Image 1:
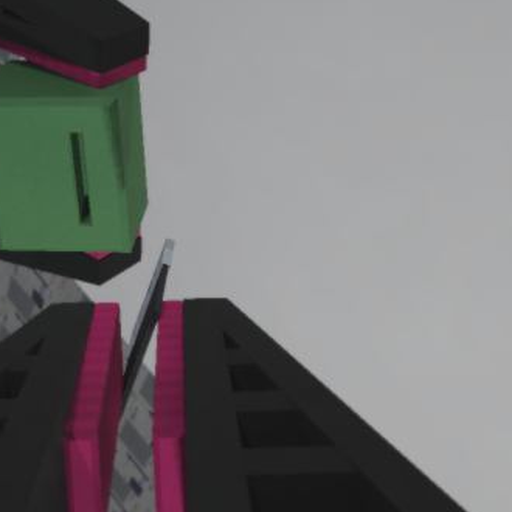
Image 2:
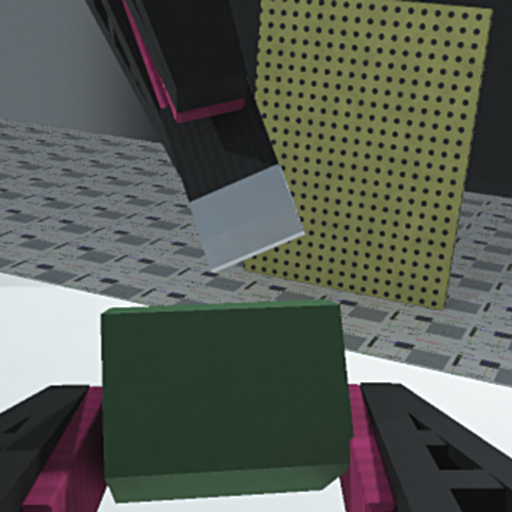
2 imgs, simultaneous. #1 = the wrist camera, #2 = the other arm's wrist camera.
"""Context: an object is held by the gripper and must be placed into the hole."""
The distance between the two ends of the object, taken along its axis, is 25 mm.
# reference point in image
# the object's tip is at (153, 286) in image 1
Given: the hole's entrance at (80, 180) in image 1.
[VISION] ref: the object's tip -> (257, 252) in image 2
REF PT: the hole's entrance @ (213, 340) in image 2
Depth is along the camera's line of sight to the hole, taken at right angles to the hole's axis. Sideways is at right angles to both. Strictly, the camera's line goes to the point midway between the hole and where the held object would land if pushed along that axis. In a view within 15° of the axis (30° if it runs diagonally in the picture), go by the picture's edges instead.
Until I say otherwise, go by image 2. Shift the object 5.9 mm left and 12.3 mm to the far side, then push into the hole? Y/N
No. That move goes the wrong way. Swing the object's rear end 13° right and 4° to the near side, pivoting on its tip. Turn it 21° counterclockwise, as seen from its rear end. Shift the object 5.9 mm left and 12.3 mm to the near side. Then guide it straight in.
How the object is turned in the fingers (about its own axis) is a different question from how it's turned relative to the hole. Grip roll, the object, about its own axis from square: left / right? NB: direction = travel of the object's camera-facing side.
Left
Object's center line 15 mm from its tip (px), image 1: (143, 331)
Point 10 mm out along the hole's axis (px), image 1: (62, 214)
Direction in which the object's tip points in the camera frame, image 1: [0.06, -0.30, 0.95]
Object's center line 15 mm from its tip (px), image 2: (223, 153)
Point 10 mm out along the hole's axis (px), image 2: (207, 253)
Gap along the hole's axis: 14.7 mm
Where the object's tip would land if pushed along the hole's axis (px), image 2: (267, 365)
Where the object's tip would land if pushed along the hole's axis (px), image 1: (170, 229)
